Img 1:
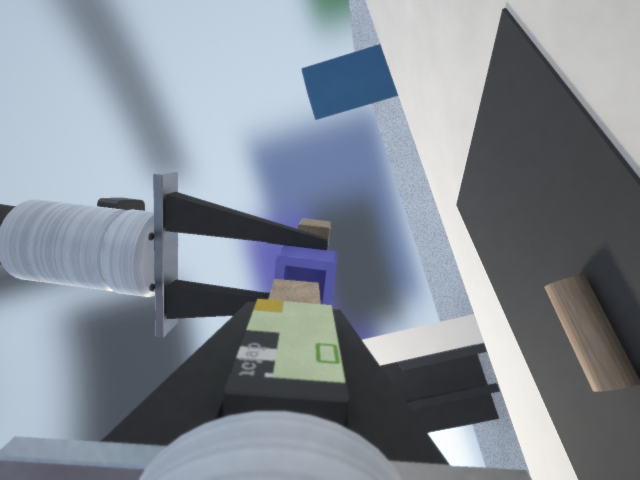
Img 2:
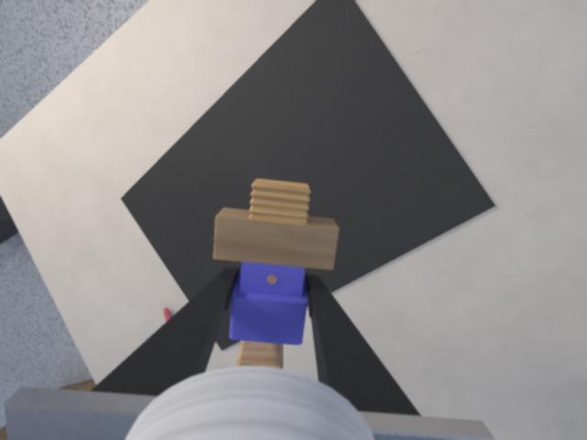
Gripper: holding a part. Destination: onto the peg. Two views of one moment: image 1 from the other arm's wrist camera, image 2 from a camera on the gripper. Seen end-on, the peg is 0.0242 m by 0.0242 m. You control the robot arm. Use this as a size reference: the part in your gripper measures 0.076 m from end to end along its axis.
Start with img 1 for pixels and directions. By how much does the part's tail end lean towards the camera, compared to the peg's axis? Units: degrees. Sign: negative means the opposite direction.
3
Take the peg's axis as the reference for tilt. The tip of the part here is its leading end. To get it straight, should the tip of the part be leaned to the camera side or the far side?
Lean it 3° to the camera side.
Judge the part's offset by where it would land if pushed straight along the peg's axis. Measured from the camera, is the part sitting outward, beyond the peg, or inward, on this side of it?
Inward
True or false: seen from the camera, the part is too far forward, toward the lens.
True
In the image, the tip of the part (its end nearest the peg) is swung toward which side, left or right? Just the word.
left
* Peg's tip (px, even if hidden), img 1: (294, 300)
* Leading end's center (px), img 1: (303, 287)
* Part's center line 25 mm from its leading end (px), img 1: (307, 272)
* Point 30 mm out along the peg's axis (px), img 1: (295, 282)
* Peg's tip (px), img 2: (261, 351)
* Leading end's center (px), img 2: (267, 322)
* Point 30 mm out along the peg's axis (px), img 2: (262, 303)
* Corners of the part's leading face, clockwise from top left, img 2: (238, 303), (299, 309), (302, 346), (228, 339)
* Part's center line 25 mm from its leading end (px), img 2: (272, 279)
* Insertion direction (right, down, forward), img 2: [-0.05, 0.94, 0.33]
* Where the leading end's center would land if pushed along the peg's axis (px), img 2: (267, 345)
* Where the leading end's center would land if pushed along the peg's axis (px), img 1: (303, 296)
